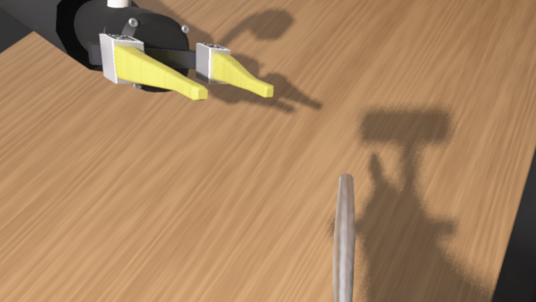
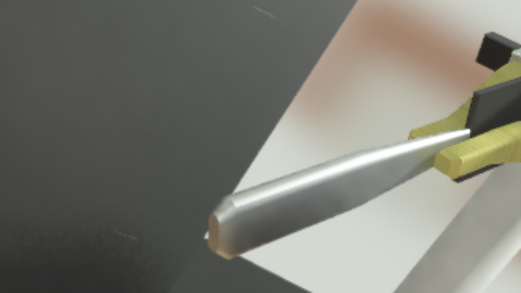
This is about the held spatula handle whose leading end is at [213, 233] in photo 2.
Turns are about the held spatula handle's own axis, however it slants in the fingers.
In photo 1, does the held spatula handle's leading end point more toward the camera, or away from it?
Away
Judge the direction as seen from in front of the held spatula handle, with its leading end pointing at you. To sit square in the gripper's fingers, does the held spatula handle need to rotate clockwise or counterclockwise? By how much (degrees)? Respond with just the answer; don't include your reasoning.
Clockwise, 7°
